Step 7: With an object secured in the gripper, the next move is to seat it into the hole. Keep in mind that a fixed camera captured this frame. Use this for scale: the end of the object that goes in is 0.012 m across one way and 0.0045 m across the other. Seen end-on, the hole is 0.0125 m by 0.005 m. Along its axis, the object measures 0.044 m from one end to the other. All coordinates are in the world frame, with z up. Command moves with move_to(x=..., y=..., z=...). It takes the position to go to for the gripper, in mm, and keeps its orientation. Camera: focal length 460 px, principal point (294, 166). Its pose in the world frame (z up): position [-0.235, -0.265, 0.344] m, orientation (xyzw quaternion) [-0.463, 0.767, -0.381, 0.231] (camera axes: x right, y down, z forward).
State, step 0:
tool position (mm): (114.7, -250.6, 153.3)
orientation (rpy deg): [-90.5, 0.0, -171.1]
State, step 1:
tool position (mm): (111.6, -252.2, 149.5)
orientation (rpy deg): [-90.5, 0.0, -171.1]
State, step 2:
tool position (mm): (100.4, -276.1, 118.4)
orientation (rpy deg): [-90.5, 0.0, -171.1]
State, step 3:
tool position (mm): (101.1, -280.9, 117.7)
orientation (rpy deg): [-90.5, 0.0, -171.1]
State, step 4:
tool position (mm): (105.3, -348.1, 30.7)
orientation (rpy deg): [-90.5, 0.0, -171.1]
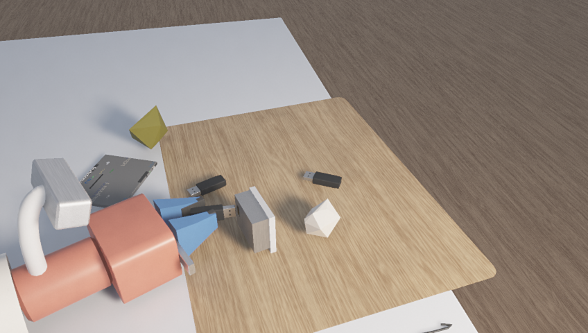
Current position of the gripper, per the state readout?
(105.3, -348.1, 30.7)
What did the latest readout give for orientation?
[-90.5, 0.0, -171.1]
